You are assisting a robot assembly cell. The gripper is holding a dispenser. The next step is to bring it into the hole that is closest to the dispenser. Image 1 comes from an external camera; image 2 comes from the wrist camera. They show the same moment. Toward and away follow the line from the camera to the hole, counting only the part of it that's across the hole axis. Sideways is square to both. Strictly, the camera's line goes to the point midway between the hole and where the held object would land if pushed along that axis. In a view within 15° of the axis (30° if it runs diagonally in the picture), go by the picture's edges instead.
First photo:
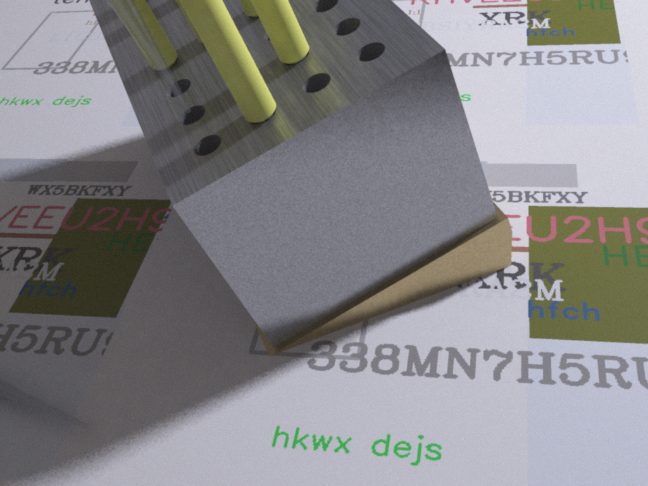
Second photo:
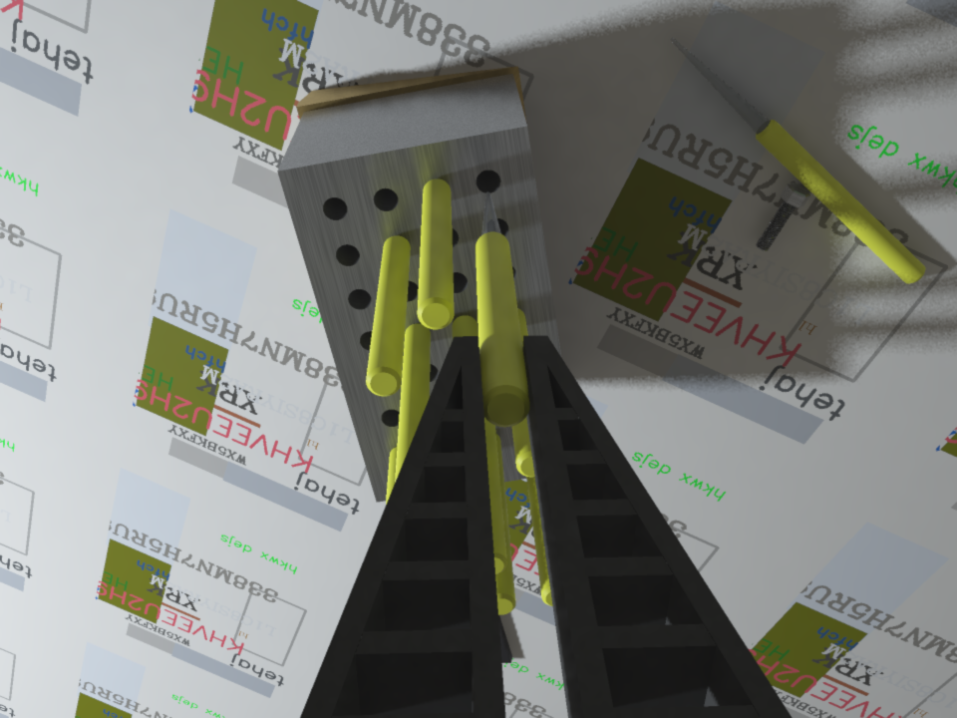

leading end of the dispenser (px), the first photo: (188, 111)
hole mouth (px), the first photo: (207, 145)
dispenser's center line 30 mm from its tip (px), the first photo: (126, 9)
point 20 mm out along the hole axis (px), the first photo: (169, 82)
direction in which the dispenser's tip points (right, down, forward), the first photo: [0.32, 0.60, 0.74]
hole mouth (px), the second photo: (488, 181)
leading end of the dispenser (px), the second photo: (488, 193)
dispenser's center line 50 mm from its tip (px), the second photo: (493, 257)
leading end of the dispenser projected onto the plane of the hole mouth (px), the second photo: (486, 180)
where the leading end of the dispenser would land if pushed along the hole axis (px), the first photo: (210, 145)
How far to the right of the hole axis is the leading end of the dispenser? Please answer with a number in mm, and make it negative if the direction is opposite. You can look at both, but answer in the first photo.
0
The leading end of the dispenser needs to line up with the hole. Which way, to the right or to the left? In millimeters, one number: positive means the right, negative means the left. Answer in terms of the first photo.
0
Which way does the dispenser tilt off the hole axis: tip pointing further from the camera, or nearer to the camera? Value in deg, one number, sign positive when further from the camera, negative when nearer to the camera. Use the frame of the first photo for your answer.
4
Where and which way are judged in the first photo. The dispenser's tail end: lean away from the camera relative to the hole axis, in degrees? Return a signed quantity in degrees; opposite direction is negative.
-4
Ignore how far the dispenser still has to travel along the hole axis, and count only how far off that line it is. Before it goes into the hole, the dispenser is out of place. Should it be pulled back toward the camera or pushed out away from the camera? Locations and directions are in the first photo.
Pushed out
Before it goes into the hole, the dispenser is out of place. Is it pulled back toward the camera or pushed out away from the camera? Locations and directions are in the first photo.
Pulled back
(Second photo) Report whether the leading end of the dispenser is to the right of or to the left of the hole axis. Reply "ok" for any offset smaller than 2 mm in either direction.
ok
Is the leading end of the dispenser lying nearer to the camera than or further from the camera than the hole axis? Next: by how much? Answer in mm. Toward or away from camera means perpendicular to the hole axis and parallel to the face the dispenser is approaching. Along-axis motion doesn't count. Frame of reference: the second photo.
nearer, 1 mm
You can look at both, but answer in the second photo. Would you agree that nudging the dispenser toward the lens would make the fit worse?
Yes
